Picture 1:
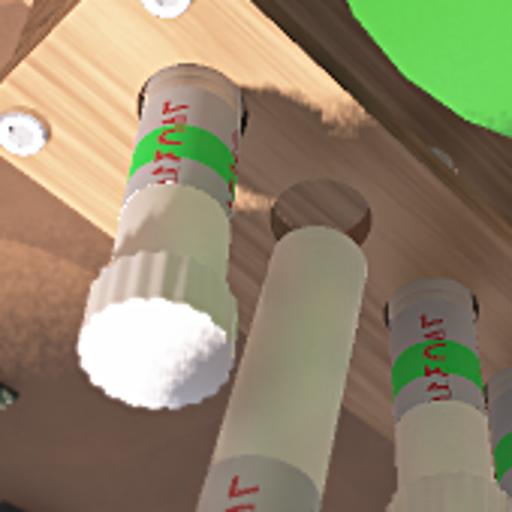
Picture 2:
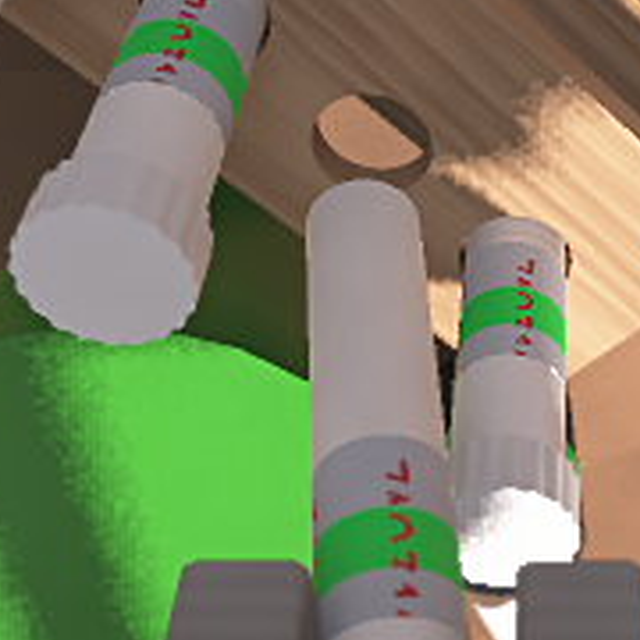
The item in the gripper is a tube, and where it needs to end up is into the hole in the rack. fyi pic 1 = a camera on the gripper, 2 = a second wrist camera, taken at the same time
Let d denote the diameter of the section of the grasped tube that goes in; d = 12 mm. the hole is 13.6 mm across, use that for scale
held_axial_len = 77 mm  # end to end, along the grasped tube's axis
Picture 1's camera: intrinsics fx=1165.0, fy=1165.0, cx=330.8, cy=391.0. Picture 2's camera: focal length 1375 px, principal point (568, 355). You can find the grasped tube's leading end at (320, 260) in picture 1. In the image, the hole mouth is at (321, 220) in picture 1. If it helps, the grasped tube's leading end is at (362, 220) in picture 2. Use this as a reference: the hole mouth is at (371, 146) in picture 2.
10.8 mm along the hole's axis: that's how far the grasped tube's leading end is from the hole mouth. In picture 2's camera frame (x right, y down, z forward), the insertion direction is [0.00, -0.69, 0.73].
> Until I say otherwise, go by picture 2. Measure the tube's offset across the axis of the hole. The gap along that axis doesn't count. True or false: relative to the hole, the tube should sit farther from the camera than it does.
False

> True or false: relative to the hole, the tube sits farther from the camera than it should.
True
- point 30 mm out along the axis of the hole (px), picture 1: (319, 382)
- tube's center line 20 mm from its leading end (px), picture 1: (293, 372)
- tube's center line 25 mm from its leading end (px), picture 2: (374, 381)
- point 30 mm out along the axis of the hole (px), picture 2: (339, 325)
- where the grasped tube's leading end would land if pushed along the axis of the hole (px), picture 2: (373, 162)
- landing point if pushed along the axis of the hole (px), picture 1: (321, 207)
